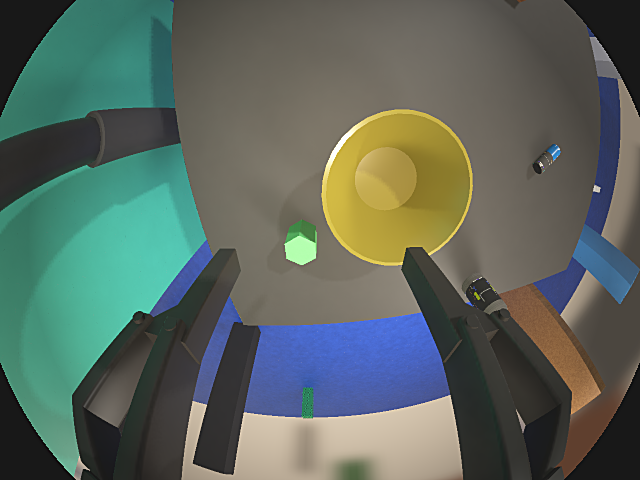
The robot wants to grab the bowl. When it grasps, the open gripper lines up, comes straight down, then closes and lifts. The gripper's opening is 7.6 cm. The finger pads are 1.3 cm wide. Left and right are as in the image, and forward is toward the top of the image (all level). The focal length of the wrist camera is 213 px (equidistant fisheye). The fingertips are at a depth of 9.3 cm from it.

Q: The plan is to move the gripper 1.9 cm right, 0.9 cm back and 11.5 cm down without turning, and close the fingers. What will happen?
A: It swings in the fingers, since they grip too far from its center of mass.
